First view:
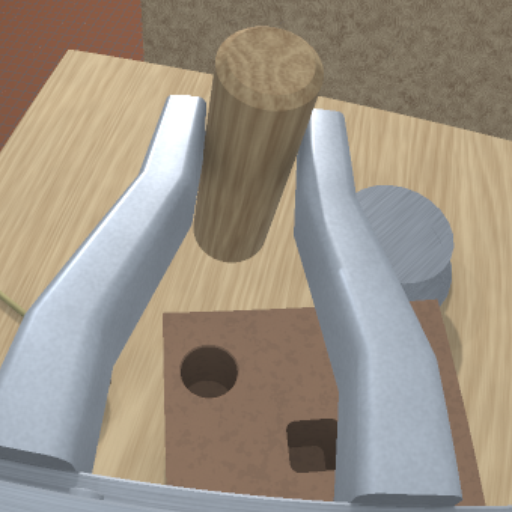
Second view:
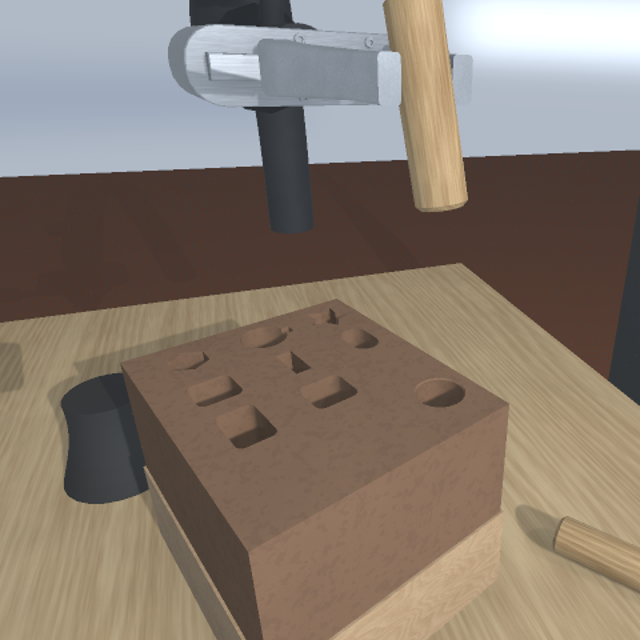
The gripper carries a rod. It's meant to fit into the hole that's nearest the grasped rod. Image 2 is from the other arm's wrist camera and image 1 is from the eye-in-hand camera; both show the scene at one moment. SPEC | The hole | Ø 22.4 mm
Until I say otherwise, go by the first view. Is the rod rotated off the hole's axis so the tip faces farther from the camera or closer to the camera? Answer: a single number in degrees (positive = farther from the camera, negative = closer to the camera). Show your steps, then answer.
If it were straight, the rod would be seen about 36° from end-on
It's seen about 26° from end-on
Its top leans 36 - 26 = 10° closer to the camera, so its tip points farther from the camera
Final answer: +10
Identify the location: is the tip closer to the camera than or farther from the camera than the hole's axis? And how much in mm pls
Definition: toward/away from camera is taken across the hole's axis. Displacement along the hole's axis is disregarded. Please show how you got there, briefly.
The first view: tip at (229, 231), hole at (209, 371)
The second view: tip at (442, 207), hole at (439, 391)
Let g be the gap along the axis, d the offset away from the first view's camera, and s the offset to the right in the first view
s ≈ 3.4 mm
In the first view it looks 39.2 mm out along the axis: 0.41 g + 0.91 d - 0.01 s = 39.2
In the second view it looks 69.9 mm out along the axis: 0.83 g - 0.46 d - 0.32 s = 69.9
Solving: g = 87.6 mm, d = 3.7 mm
Final answer: 3.7 mm farther
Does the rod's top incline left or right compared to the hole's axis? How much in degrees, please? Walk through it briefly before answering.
Tip at (229, 231)
50 mm back along its center line: (254, 132)
If it were straight, that would be at (239, 98)
The difference has a component of 15.9 px right
At about 4.57 px/mm, that's 15.9 / 4.57 = 3.5 mm
Its top leans asin(3.5 / 50) = 4° that way, so its tip points left
Final answer: 4° right
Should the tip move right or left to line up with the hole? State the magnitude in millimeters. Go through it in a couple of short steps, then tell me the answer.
Tip at (229, 231), hole at (209, 371)
Gap along the axis ≈ 87.9 mm
Pushed straight in, it lands at (218, 363)
Its miss has a component of 8.6 px right
Scale that way ≈ 2.55 px/mm
Offset = 8.6 / 2.55 = 3.4 mm
Final answer: 3.4 mm left
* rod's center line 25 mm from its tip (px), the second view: (432, 141)
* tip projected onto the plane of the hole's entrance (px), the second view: (438, 398)
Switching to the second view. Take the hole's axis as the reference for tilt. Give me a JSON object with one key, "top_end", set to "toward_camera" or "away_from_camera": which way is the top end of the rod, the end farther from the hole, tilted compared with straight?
{"top_end": "away_from_camera"}
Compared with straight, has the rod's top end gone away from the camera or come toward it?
Away
